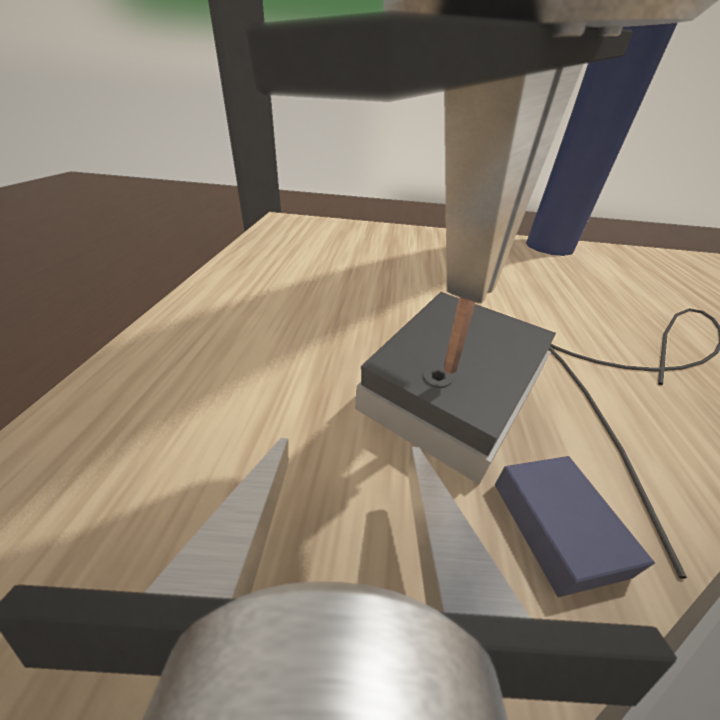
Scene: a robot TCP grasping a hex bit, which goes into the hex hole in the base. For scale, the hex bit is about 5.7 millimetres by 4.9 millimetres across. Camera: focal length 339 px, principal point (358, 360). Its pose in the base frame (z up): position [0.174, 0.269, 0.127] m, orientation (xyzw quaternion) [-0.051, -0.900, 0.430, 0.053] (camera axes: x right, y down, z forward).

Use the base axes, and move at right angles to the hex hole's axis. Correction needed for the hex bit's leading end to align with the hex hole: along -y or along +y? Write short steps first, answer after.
Move right ≈ -4.1 mm, along [-0.89, 0.45, 0.04]
Move to the far side ≈ 2.9 mm, along [-0.44, -0.89, 0.11]
y: -4.1 × 0.45 + 2.9 × -0.89 = -4.4 mm
Answer: -y
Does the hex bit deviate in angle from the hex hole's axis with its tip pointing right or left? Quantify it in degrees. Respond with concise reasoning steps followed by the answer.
Tip at (449, 369)
30 mm back along its center line: (464, 309)
If it were straight, that would be at (464, 308)
The difference has a component of 0.8 px right
At about 3.01 px/mm, that's 0.8 / 3.01 = 0.3 mm
Its tail end leans asin(0.3 / 30) = 1° that way, so its tip points left
Answer: Left, 1°
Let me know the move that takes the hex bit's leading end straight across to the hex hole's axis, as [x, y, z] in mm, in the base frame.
[2.3, -4.4, 0.2]
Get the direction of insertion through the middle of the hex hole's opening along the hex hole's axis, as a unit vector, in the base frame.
[-0.09, -0.08, -0.99]
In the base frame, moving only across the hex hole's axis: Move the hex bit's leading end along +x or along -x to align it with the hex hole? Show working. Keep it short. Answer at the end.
Move right ≈ -4.1 mm, along [-0.89, 0.45, 0.04]
Move to the far side ≈ 2.9 mm, along [-0.44, -0.89, 0.11]
x: -4.1 × -0.89 + 2.9 × -0.44 = 2.4 mm
Answer: +x
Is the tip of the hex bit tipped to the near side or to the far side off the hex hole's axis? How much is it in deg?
Far side, 1°
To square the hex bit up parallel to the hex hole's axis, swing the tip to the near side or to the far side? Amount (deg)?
Near side, 1°
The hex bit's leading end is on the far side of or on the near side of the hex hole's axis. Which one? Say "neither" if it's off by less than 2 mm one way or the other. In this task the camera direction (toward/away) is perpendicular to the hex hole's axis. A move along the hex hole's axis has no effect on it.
Near side
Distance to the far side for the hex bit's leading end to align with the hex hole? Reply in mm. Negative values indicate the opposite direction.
2.9
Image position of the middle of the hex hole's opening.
(438, 375)
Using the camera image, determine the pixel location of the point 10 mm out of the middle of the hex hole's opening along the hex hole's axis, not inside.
(441, 358)
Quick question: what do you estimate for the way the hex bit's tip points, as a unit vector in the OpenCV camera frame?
[0.02, 0.70, 0.71]
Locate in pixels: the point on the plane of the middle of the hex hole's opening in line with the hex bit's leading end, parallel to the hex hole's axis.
(446, 382)
